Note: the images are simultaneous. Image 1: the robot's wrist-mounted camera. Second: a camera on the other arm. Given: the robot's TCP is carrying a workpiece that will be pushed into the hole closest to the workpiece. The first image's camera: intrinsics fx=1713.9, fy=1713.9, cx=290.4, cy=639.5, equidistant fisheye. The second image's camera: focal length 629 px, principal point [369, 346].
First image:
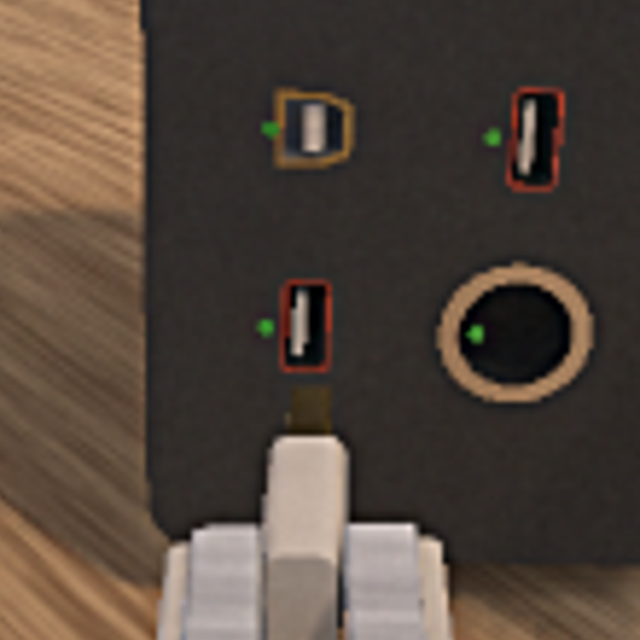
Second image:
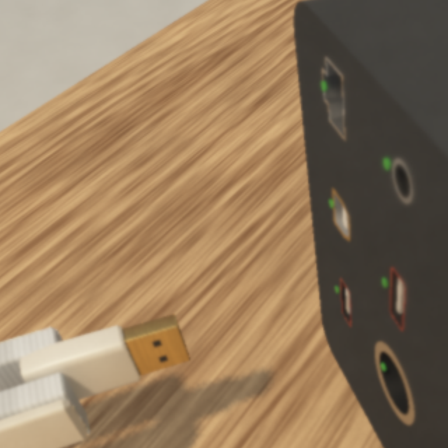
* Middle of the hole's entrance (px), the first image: [306, 327]
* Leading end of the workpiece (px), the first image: [312, 433]
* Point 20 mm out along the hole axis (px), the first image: [306, 398]
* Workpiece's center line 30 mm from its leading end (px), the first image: [303, 587]
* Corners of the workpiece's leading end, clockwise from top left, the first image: [290, 386], [331, 386], [334, 479], [294, 479]
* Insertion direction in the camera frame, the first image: [0.01, -0.60, 0.80]
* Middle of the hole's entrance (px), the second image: [345, 303]
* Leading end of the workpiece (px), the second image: [183, 337]
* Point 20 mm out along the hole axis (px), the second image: [273, 327]
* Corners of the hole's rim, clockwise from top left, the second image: [340, 279], [349, 292], [350, 326], [342, 312]
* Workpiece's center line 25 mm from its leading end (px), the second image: [72, 370]
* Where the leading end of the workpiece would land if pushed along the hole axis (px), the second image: [345, 284]
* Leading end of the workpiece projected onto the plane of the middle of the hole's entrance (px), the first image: [310, 278]
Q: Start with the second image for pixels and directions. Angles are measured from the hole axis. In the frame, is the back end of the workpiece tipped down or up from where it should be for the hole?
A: up
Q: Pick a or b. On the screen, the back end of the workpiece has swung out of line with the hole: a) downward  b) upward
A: b
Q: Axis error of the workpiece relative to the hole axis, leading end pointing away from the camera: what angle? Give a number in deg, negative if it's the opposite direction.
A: -1
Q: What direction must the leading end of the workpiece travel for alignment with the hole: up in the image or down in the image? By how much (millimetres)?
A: Down, 4.7 mm
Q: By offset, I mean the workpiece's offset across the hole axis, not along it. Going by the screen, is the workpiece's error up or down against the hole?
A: The error is up on the screen.
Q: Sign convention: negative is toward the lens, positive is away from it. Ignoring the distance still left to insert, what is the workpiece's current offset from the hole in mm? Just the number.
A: -5.7
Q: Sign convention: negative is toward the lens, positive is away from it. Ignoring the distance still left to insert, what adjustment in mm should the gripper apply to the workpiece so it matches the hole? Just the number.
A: 5.7
